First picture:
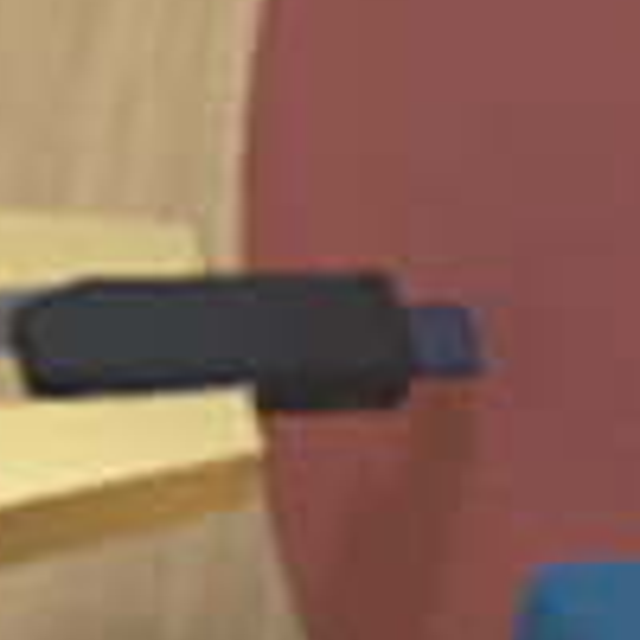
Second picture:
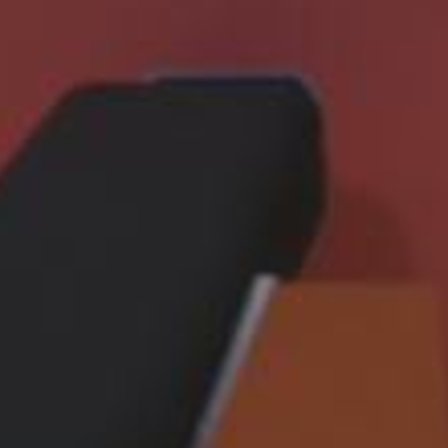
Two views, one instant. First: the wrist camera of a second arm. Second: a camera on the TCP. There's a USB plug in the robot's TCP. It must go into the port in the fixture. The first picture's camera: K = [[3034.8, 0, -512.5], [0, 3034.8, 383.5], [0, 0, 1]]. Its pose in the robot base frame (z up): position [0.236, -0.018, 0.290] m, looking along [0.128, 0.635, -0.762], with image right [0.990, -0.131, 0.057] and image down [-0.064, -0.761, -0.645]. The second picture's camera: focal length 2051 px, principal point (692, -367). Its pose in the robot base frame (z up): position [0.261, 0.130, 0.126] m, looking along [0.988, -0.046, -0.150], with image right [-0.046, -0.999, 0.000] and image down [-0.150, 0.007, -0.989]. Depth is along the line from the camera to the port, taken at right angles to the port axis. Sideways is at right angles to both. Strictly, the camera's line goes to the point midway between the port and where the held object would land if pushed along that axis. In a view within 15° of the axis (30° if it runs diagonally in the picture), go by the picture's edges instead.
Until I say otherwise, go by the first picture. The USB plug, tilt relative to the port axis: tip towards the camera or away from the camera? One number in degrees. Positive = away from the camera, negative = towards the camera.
0
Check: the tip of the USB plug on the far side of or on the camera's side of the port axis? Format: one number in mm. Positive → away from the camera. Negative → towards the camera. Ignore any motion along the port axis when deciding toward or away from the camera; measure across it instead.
0
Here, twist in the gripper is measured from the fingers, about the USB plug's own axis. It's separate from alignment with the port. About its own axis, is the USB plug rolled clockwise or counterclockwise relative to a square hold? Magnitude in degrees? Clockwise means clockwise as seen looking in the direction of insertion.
0°
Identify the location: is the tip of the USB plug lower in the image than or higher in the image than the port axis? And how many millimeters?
0 mm
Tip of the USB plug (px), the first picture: (466, 339)
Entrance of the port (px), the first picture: (468, 339)
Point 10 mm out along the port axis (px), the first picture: (362, 342)
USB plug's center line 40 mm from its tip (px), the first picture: (38, 348)
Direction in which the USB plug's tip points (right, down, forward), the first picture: [0.99, -0.02, 0.11]
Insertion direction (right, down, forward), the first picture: [0.99, -0.03, 0.10]
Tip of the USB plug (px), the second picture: (226, 103)
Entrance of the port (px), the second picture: (226, 103)
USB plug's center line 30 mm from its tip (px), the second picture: (36, 413)
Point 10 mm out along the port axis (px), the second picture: (177, 186)
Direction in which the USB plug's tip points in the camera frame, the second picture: [0.00, -0.14, 0.99]
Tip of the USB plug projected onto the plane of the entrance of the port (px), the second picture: (226, 102)
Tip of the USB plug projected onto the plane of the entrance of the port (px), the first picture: (468, 339)
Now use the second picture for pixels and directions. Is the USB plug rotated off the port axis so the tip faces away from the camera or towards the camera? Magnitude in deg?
Away, 1°
